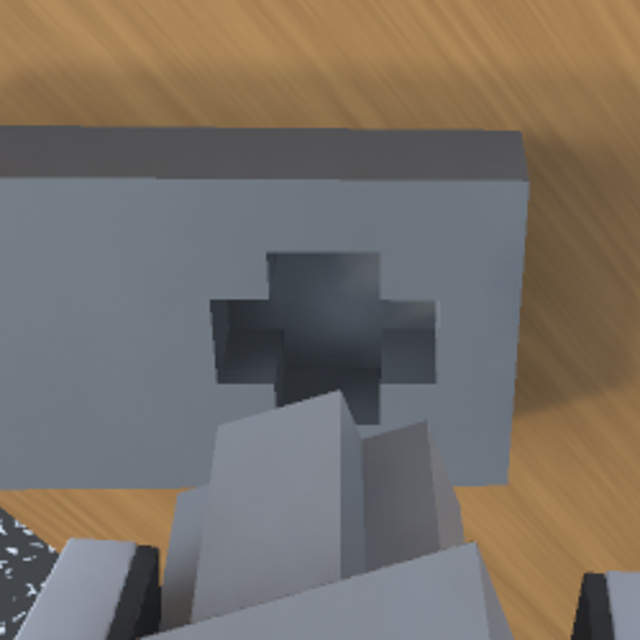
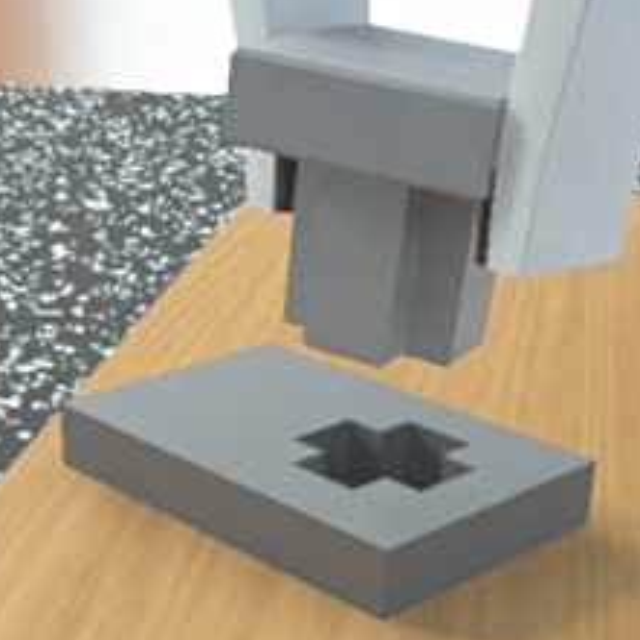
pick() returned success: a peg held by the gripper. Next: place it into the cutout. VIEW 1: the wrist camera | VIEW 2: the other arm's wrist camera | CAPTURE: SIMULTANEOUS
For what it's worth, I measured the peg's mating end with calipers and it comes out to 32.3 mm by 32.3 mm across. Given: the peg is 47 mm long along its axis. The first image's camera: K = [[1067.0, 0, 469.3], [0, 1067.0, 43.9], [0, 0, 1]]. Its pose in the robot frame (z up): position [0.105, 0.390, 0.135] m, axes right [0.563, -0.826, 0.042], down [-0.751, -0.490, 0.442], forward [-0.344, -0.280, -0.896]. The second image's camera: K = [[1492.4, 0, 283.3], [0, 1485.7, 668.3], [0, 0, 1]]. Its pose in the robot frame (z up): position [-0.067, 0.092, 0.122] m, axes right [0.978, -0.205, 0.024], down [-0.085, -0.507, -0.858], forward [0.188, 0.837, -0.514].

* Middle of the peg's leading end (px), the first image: [322, 495]
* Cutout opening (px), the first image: [326, 342]
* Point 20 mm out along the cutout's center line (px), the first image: [314, 449]
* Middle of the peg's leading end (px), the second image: [382, 334]
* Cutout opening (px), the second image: [383, 453]
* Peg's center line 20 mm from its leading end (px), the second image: [398, 221]
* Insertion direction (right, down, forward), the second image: [-0.02, 0.86, 0.51]
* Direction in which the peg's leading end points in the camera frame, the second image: [-0.10, 0.84, 0.53]
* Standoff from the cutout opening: 24 mm
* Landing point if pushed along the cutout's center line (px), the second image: [375, 460]
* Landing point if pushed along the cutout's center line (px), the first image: [335, 361]
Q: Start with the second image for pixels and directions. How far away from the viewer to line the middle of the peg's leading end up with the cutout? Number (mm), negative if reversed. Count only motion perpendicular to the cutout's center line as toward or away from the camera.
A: 4
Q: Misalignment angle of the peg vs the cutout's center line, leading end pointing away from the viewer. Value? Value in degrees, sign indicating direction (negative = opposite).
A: 1.0
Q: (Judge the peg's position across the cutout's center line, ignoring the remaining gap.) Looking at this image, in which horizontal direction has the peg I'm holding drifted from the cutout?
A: To the left.
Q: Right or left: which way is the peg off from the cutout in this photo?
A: It's off to the left.
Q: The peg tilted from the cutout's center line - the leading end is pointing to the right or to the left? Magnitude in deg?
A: 4.3° left
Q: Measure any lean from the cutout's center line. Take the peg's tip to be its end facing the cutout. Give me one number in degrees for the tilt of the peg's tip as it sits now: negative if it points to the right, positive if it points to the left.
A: +4.3°
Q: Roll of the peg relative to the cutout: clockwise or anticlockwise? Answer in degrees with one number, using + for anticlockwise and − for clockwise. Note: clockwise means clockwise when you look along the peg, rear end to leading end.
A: 17.3
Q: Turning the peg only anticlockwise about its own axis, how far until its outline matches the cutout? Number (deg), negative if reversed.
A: -17.3
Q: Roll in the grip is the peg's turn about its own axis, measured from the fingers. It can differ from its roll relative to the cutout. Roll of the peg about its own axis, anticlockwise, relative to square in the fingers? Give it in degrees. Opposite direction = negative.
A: 20.9
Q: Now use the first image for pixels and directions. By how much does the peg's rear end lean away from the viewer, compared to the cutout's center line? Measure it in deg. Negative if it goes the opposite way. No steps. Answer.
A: -2.5
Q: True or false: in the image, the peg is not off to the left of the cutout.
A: True
